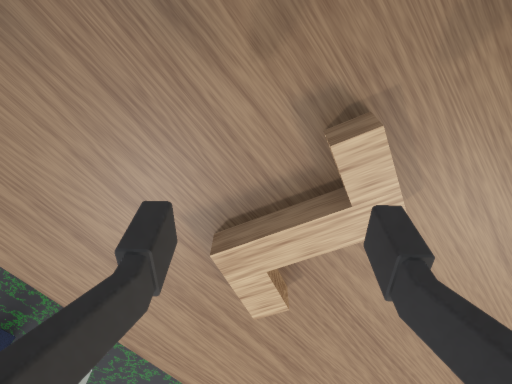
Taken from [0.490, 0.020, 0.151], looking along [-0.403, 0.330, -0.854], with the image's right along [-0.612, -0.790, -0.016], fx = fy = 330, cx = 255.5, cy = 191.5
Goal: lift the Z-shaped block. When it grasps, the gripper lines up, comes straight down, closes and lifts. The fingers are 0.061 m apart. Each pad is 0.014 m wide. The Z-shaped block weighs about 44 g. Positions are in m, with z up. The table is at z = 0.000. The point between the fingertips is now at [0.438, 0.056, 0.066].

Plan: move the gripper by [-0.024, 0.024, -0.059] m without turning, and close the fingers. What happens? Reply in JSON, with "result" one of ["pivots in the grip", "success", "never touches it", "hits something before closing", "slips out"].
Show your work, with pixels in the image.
Open fingertips: [201, 206] and [317, 208]
Their height above the table: 0.008 m
Way in: a finger hits the Z-shaped block at [321, 234].
Answer: {"result": "hits something before closing"}

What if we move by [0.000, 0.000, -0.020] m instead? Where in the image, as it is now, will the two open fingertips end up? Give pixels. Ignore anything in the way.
[187, 190] and [351, 193]

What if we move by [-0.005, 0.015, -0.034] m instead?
[177, 199] and [320, 202]

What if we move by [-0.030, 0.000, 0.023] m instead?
[229, 332] and [435, 337]

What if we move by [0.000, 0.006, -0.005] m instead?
[166, 221] and [347, 225]
